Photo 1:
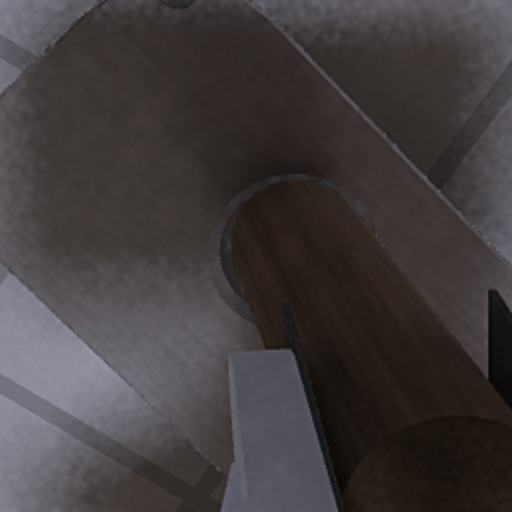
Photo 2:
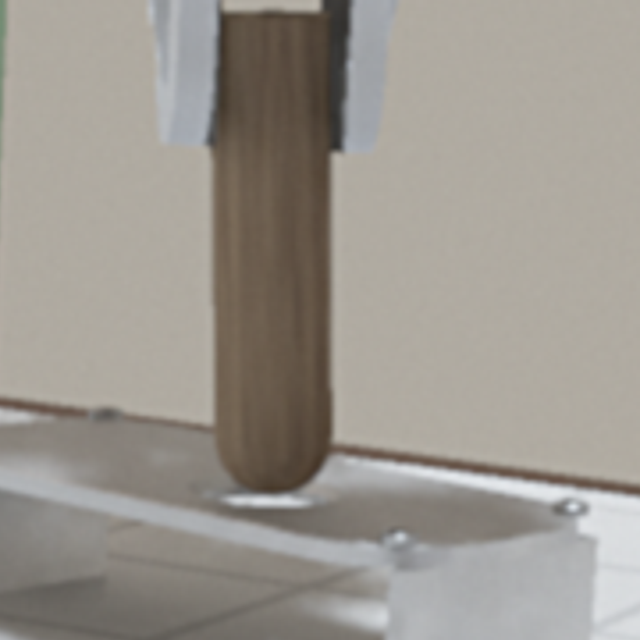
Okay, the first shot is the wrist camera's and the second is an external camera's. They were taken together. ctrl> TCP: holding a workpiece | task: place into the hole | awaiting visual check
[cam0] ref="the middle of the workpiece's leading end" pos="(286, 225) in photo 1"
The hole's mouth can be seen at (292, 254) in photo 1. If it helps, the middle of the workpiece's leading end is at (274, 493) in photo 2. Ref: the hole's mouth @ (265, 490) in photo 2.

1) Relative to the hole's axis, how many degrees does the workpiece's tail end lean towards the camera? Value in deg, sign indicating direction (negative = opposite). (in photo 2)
2
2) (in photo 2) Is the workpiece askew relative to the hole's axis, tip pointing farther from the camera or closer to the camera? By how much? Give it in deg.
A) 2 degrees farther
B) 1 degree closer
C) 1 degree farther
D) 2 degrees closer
A
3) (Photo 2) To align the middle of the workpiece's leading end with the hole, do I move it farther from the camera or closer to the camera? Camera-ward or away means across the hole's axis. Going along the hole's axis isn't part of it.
farther
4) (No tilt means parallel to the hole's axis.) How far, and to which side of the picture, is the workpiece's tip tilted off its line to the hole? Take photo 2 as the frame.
3° to the right
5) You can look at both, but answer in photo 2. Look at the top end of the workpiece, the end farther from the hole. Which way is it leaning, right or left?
Left
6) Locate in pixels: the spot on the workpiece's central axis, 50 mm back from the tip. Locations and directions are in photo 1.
(392, 414)
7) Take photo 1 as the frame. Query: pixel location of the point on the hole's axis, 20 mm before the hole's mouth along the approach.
(314, 322)
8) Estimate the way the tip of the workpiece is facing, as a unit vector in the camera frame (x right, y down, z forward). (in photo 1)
[0.00, -0.22, 0.98]
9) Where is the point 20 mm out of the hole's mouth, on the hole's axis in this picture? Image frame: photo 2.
(273, 346)
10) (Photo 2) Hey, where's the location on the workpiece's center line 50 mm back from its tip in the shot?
(271, 129)
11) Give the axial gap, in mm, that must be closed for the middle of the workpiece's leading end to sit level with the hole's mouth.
0.3 mm
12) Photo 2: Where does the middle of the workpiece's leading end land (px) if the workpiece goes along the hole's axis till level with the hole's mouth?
(274, 495)
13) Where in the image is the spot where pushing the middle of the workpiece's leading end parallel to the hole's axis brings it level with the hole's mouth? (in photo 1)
(286, 224)
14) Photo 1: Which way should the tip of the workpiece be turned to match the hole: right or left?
Right
